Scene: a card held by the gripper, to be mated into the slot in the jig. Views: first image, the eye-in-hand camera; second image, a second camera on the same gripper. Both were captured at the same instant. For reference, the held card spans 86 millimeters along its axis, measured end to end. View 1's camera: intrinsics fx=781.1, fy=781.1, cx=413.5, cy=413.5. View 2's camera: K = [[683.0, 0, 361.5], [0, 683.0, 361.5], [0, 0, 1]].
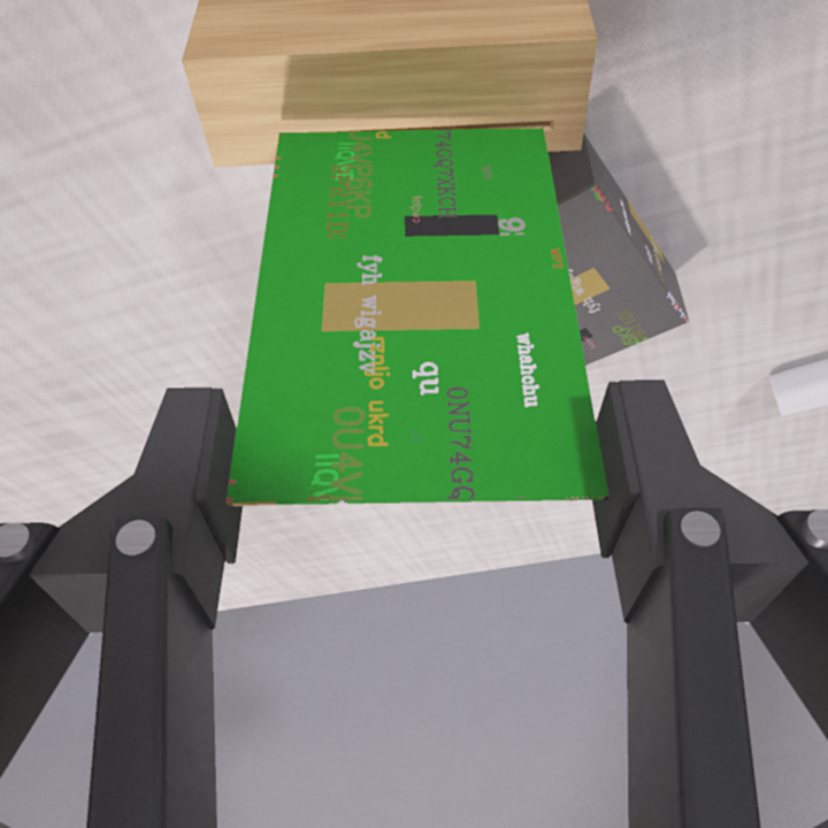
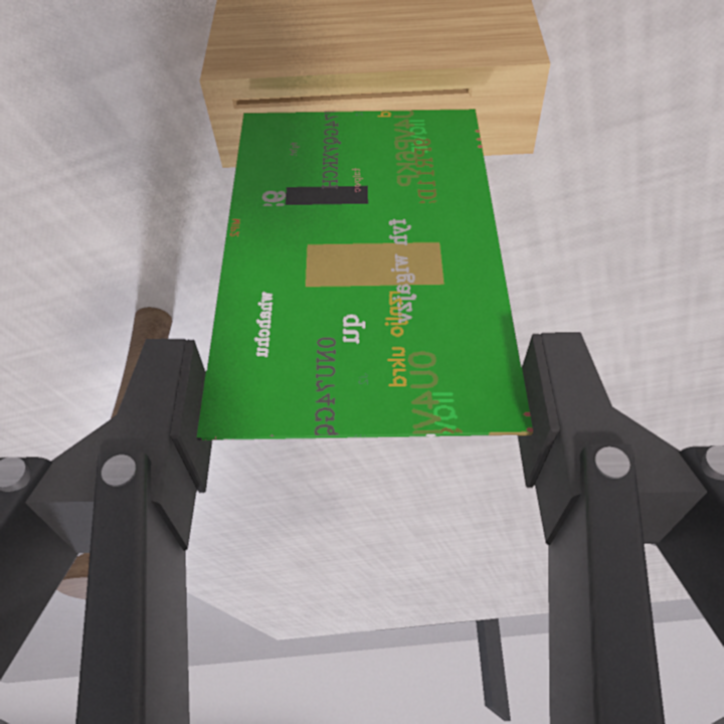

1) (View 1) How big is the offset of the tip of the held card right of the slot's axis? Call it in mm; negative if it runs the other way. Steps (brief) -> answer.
Tip at (411, 131), slot at (419, 131)
Gap along the axis ≈ 2.5 mm
Pushed straight in, it lands at (411, 124)
Its miss has a component of 8.3 px left
Scale that way ≈ 4.82 px/mm
Offset = 8.3 / 4.82 = 1.7 mm
So: -1.7
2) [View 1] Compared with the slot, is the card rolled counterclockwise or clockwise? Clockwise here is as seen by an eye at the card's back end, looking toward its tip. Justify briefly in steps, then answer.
Across its tip, its midline runs from (286, 133) to (536, 129)
Matched to the slot, that would run from (286, 137) to (536, 125)
So it's rolled about 2° clockwise
So: clockwise
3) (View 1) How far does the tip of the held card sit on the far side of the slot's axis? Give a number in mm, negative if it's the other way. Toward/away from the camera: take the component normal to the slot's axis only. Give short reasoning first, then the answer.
View 1: tip at (411, 131), slot at (419, 131)
View 2: tip at (359, 111), slot at (351, 98)
Let g be the gap along the axis, d the offset away from view 1's camera, and s the offset to the right in view 1
s ≈ -1.7 mm
In view 1 it looks -0.1 mm out along the axis: 0.57 g + 0.82 d + 0.01 s = -0.1
In view 2 it looks 2.9 mm out along the axis: 0.56 g - 0.83 d + 0.02 s = 2.9
Solving: g = 2.5 mm, d = -1.8 mm
So: -1.8
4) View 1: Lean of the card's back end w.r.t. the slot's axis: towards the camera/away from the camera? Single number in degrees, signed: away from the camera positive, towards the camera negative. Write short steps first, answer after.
If it were straight, the card would be seen about 35° from end-on
It's seen about 35° from end-on
Its back end leans 35 - 35 = 0°
So: 0
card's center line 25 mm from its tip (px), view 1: (412, 213)
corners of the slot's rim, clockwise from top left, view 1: (294, 135), (546, 123), (545, 128), (295, 140)
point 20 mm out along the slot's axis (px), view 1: (421, 194)
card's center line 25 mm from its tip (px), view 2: (360, 183)
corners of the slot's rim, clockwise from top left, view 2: (239, 101), (464, 90), (464, 95), (240, 106)
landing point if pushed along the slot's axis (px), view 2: (359, 105)
